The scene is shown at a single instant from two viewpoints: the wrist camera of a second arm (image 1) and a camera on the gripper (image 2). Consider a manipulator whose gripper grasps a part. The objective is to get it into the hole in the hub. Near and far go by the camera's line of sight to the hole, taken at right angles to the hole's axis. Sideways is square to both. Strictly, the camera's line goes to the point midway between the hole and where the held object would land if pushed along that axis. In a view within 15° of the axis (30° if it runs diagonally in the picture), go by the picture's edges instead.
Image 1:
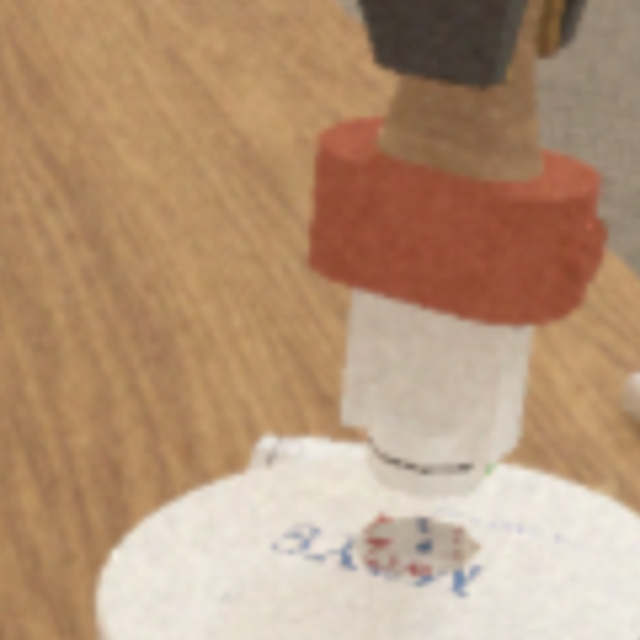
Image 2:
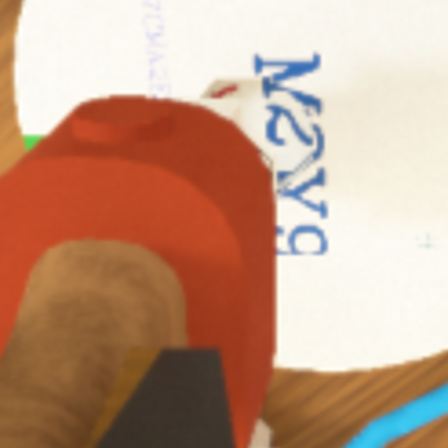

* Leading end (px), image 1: [424, 473]
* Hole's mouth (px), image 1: [415, 545]
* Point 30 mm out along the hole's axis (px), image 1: [424, 330]
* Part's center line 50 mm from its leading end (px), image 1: [466, 95]
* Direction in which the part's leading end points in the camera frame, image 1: [-0.15, 0.92, 0.37]
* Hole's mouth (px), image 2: [248, 138]
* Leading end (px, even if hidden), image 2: [216, 169]
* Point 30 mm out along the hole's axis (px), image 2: [203, 252]
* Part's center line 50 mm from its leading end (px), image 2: [81, 402]
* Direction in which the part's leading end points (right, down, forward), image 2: [0.06, -0.38, 0.92]
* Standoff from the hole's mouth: 9.4 mm
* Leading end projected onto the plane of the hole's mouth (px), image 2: [230, 139]
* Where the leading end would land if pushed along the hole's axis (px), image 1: [422, 538]

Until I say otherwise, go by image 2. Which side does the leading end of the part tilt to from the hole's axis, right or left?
Right

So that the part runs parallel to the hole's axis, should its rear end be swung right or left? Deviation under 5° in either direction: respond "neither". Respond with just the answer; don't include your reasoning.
neither

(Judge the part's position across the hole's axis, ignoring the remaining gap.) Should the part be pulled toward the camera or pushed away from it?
pulled

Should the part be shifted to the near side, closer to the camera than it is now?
Yes

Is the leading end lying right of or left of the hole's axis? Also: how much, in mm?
Left, 2.0 mm

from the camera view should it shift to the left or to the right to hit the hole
to the right

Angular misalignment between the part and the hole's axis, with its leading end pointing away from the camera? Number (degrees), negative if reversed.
2

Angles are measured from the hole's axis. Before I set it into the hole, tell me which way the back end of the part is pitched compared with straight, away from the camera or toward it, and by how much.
Toward the camera by 2°

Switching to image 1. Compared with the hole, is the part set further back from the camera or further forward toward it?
Further back
